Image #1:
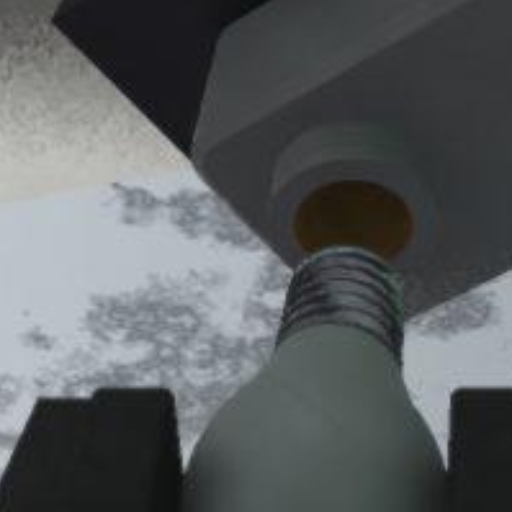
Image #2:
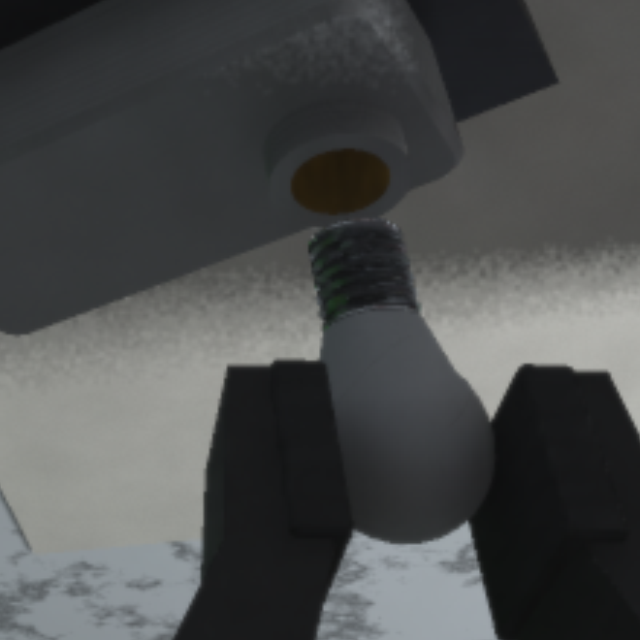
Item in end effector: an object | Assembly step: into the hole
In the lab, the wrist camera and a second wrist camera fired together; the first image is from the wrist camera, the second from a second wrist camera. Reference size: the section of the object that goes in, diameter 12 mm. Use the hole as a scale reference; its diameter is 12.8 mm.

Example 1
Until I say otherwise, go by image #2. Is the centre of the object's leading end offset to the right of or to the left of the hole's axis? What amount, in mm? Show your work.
Leading end at (354, 239), hole at (340, 182)
Gap along the axis ≈ 9.1 mm
Pushed straight in, it lands at (342, 182)
Its miss has a component of 2.5 px to the right
Scale that way ≈ 7.9 px/mm
Offset = 2.5 / 7.9 = 0.3 mm
=> right, 0.3 mm
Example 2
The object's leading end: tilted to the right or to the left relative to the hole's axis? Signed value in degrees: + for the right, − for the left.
0
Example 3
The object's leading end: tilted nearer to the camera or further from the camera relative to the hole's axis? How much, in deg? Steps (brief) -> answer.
Leading end at (354, 239)
30 mm back along its center line: (406, 489)
If it were straight, that would be at (402, 468)
The difference has a component of 26.7 px further from the camera
At about 4.58 px/mm, that's 26.7 / 4.58 = 5.8 mm
Its rear end leans asin(5.8 / 30) = 11° that way, so its leading end points nearer to the camera
=> nearer, 11°
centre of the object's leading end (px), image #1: (347, 293)
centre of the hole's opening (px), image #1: (353, 226)
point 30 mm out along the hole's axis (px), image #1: (342, 500)
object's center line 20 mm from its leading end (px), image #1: (323, 455)
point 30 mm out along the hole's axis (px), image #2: (382, 390)
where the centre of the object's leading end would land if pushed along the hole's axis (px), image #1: (350, 225)
